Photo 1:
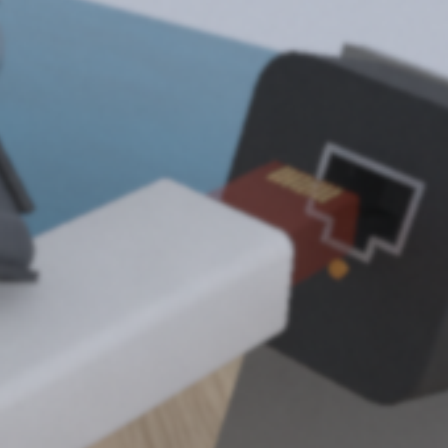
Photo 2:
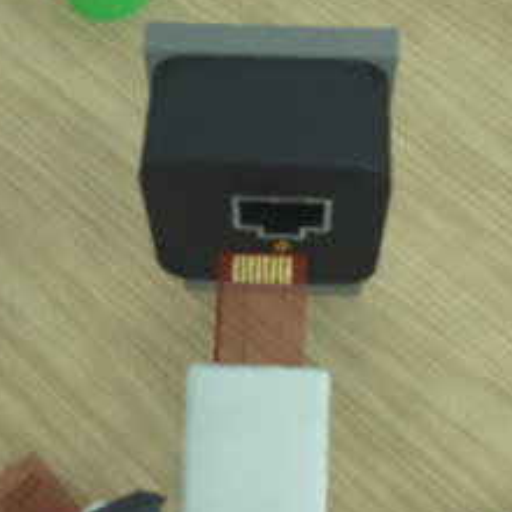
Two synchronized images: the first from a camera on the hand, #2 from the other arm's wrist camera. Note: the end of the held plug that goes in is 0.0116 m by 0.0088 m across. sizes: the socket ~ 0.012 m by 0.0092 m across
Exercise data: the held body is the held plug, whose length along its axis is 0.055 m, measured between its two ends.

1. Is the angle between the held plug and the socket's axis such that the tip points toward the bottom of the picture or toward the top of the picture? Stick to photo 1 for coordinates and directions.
Up
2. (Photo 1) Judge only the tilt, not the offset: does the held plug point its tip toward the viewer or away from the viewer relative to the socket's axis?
Toward
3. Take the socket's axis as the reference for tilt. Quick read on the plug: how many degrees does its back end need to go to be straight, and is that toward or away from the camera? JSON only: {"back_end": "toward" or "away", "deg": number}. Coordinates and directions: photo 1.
{"back_end": "toward", "deg": 8}
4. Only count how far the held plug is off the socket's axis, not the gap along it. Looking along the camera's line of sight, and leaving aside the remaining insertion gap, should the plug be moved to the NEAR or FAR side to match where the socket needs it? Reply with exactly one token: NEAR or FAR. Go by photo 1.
NEAR
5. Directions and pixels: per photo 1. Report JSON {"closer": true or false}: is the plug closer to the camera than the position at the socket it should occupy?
{"closer": false}
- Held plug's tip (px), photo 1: (314, 205)
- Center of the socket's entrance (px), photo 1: (362, 198)
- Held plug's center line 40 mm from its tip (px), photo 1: (43, 348)
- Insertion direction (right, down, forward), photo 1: [0.64, -0.15, 0.75]
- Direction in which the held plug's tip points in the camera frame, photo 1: [0.69, -0.43, 0.58]
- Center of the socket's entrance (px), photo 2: (281, 214)
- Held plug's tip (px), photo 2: (264, 256)
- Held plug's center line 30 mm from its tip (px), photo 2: (255, 485)
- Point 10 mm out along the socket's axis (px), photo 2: (278, 278)
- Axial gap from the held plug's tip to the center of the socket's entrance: 6 mm
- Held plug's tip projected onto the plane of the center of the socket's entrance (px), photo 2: (266, 219)
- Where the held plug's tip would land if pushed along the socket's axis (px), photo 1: (343, 204)
